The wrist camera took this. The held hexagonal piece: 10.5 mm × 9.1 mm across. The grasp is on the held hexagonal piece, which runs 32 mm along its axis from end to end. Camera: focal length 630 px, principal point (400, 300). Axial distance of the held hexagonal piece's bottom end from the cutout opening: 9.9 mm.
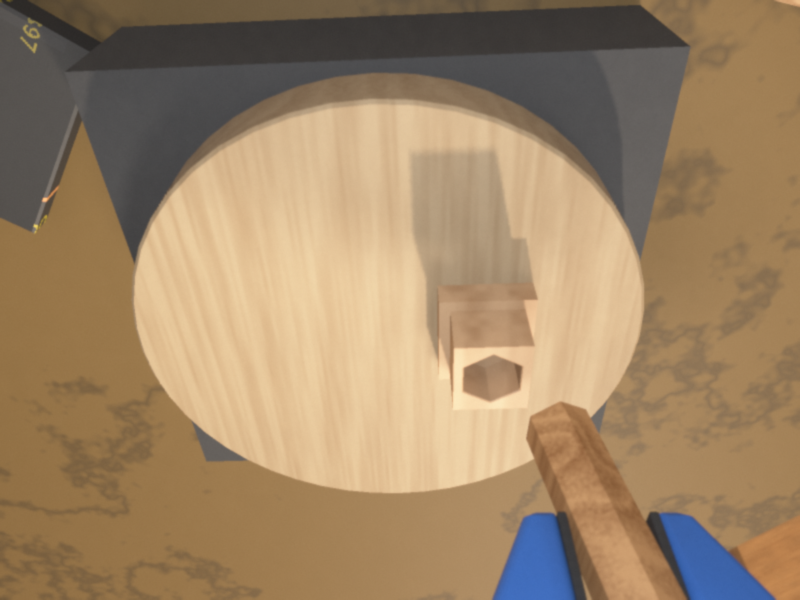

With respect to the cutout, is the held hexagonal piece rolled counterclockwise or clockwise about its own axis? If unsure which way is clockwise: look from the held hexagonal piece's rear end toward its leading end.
Clockwise
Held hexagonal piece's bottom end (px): (555, 423)
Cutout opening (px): (492, 379)
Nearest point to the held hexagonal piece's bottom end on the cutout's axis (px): (499, 423)
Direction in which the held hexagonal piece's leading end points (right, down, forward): [-0.16, -0.61, 0.78]
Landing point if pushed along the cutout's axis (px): (543, 378)
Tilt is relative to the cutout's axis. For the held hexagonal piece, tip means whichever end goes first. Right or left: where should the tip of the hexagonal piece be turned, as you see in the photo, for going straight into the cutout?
right
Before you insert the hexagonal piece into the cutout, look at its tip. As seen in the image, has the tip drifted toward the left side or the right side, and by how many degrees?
The left side, 9 degrees
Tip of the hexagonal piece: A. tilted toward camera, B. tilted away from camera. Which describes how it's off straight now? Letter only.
A
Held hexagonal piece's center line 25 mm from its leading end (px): (624, 572)
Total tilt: 9 deg
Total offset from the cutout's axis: 8.8 mm
